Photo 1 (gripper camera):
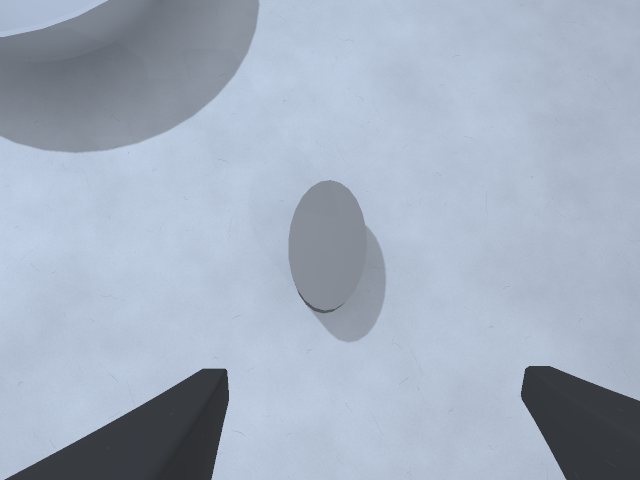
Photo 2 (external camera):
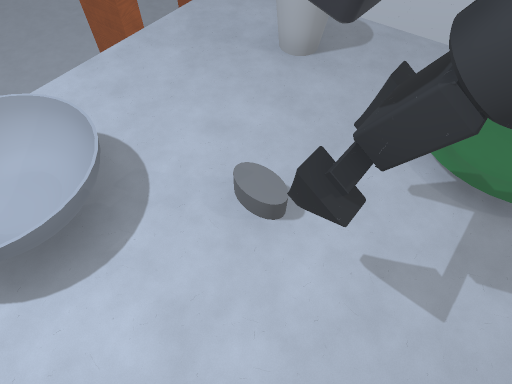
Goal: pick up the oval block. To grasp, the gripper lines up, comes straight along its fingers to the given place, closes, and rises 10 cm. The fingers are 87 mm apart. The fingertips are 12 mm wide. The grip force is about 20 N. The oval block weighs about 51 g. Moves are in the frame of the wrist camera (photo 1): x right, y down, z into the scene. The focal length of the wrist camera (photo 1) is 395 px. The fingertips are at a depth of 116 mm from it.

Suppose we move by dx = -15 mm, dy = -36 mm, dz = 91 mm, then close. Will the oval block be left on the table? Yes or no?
No

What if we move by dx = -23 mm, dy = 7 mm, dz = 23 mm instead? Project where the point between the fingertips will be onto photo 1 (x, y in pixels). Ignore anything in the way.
(302, 378)

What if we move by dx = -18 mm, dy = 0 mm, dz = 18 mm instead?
(316, 363)
